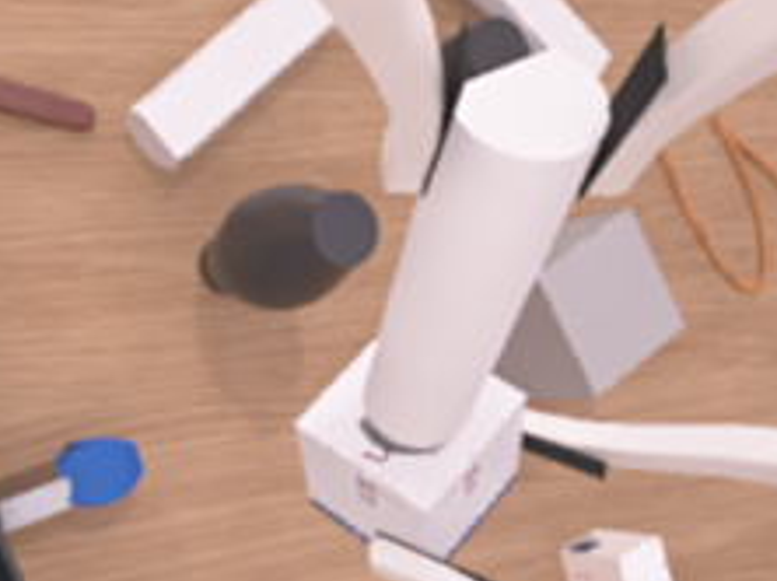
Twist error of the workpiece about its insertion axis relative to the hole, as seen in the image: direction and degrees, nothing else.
clockwise 18°
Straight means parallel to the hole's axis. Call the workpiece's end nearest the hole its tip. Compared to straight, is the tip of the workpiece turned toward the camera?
No
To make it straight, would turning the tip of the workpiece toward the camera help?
Yes
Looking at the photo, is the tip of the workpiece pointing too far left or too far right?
It's pointing too far left.
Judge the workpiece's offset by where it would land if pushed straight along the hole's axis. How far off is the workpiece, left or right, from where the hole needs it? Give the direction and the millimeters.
1 mm right
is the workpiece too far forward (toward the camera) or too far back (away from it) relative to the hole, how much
too far forward, 4 mm
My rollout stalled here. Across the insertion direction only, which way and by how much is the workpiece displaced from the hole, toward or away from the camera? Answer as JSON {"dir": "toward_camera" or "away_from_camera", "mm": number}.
{"dir": "toward_camera", "mm": 4}
